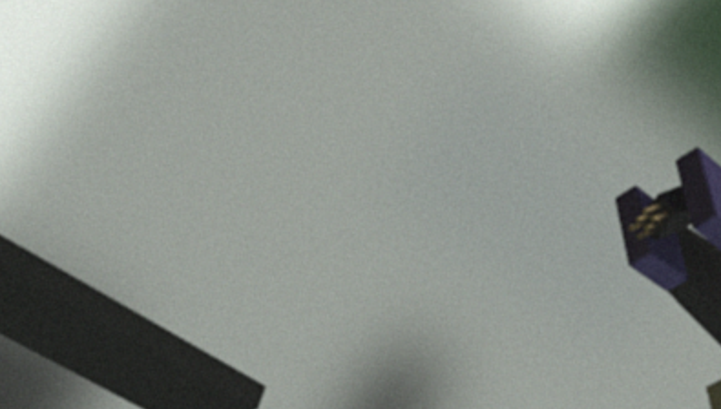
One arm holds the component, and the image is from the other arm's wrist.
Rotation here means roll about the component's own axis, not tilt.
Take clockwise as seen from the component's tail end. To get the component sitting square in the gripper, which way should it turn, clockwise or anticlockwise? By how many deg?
18 degrees anticlockwise

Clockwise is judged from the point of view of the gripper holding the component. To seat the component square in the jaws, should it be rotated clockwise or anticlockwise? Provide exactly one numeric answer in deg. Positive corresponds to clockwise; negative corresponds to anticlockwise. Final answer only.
-18

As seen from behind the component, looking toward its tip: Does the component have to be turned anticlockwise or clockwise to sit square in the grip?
Anticlockwise

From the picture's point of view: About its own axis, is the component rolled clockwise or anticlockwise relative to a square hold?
Anticlockwise
